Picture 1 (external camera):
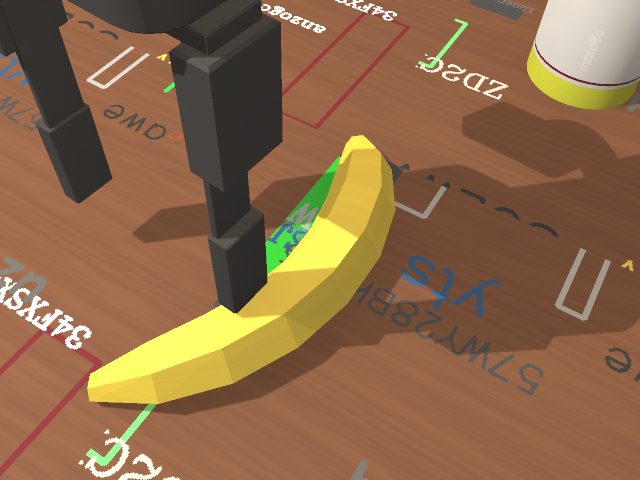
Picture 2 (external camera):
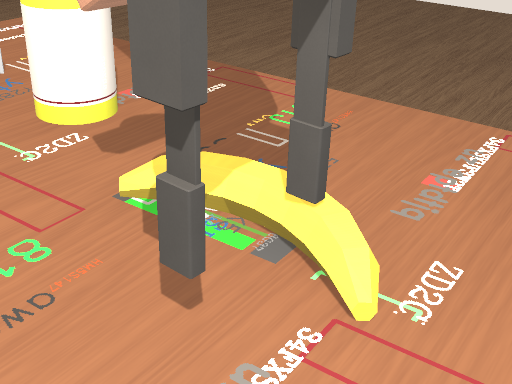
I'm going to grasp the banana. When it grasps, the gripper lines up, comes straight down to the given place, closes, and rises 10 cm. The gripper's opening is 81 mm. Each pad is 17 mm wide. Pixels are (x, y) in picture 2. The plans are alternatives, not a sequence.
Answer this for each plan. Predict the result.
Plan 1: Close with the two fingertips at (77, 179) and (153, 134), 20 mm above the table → The fingers miss it, and close on air.
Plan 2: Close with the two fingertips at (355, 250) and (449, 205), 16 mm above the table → A finger hits the banana on the way in.
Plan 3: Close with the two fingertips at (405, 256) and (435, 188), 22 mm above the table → The fingers miss it, and close on air.
